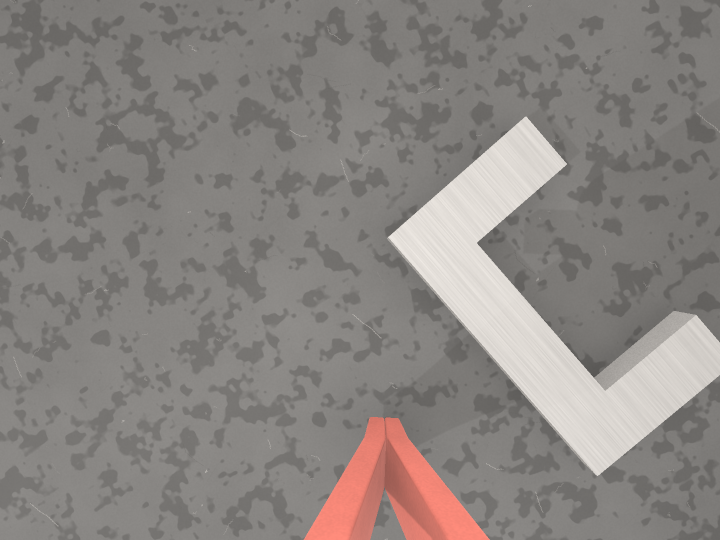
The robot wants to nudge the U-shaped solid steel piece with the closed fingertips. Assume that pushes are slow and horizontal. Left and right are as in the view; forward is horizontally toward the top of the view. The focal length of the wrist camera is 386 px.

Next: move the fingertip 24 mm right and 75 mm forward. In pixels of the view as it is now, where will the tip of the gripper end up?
[445, 252]

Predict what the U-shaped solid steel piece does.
It slides, and turns clockwise by about 15° (seen from above).
